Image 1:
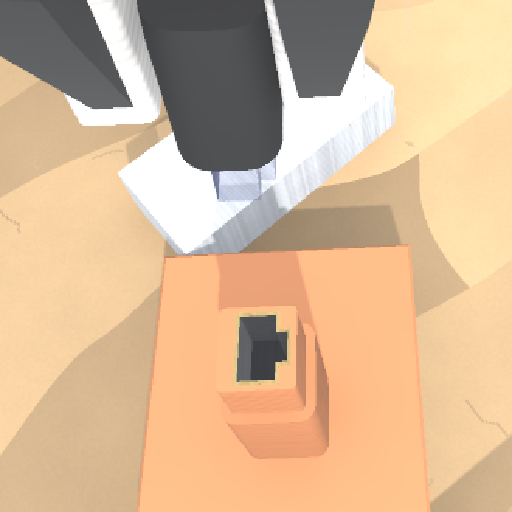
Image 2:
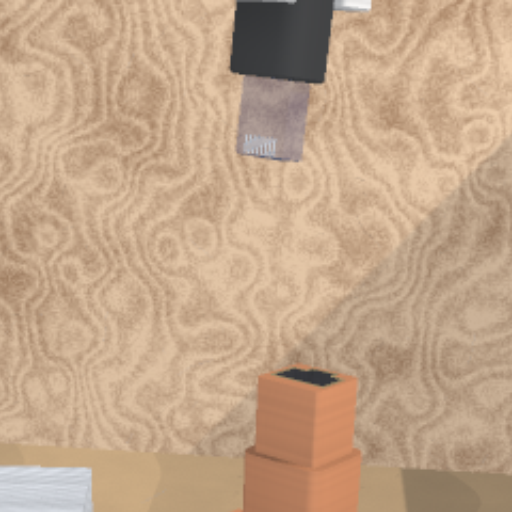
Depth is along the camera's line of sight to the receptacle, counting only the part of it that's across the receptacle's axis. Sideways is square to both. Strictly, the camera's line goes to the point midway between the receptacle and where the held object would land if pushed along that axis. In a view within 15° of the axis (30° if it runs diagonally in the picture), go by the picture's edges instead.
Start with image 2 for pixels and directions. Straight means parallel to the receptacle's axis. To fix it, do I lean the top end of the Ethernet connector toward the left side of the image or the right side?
Left side
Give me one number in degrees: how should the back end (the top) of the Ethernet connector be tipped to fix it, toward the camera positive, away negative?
+3.1°
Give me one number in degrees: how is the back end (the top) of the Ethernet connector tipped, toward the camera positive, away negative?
-3.1°
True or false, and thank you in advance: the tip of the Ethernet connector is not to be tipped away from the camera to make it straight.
False
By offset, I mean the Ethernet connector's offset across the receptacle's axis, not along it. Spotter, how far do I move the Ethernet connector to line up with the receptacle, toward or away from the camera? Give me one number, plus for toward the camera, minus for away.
+11.4 mm
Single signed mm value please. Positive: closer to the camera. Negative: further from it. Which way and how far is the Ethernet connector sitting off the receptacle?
-11.4
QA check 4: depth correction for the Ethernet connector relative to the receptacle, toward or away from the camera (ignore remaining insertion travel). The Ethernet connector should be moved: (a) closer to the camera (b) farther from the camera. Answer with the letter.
a
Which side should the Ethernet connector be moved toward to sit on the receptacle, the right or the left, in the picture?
right
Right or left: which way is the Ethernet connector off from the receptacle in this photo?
It's off to the left.
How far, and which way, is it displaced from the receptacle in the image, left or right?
10.3 mm left
